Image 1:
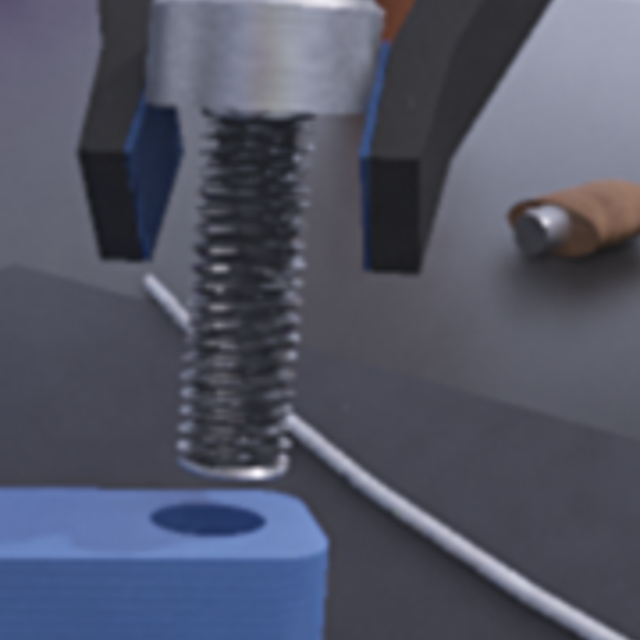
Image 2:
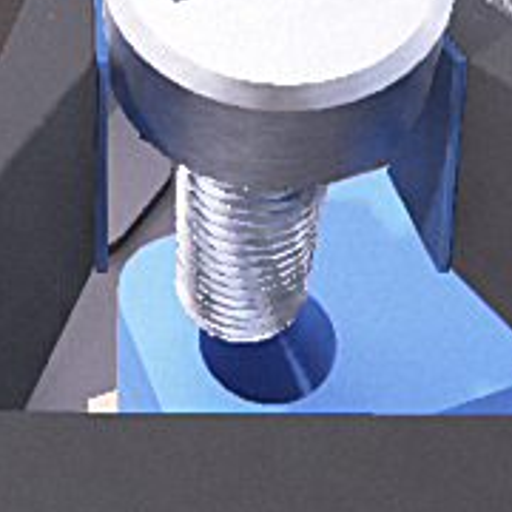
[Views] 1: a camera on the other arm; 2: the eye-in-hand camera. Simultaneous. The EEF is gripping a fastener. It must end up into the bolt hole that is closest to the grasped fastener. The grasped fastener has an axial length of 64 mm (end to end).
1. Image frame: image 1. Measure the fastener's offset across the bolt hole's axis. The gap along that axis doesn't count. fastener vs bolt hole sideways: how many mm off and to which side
3 mm, right

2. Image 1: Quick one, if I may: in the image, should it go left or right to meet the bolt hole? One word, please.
left

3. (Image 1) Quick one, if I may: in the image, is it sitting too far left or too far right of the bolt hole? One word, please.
right

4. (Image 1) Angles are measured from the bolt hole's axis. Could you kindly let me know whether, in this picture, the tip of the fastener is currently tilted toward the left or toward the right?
The tip is tilted toward the left.

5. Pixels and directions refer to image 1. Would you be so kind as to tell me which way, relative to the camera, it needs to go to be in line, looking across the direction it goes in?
Away from the camera

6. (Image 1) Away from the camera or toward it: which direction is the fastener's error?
Toward the camera.

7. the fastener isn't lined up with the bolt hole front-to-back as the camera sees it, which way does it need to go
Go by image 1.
back, away from the camera
